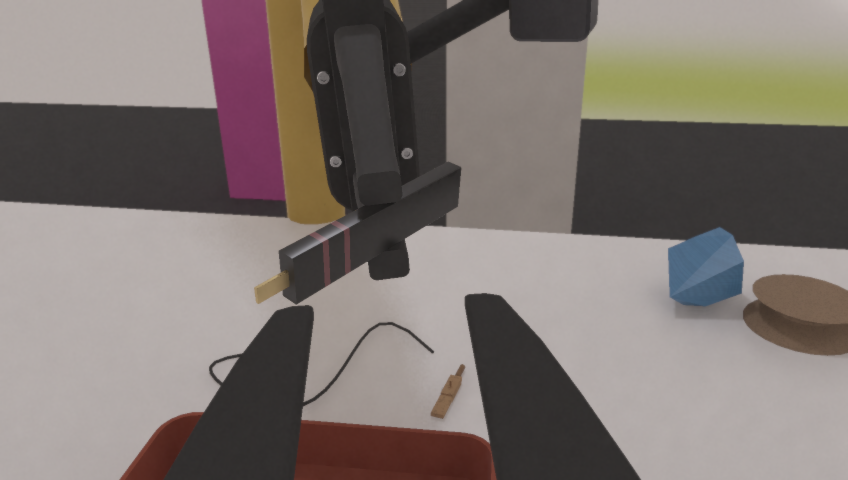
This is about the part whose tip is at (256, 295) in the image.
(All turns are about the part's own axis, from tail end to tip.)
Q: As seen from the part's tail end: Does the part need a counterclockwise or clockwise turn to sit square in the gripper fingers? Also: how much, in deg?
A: 9 degrees clockwise
